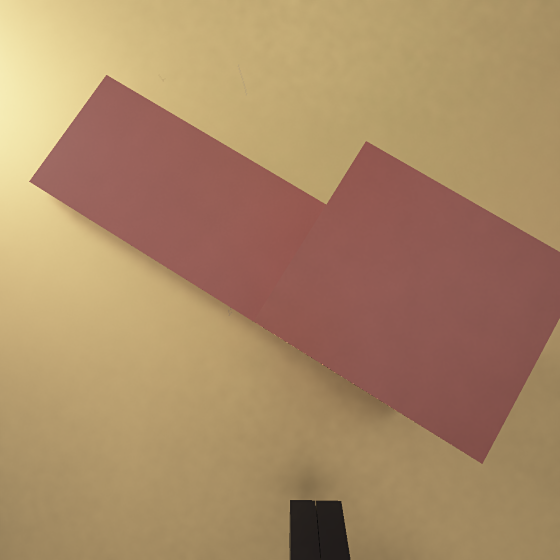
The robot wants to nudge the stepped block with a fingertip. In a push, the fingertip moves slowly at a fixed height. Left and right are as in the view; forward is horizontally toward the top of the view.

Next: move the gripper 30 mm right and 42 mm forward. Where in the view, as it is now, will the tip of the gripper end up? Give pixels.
(413, 366)

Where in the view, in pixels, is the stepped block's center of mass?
(329, 276)

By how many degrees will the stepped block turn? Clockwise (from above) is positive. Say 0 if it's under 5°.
-16
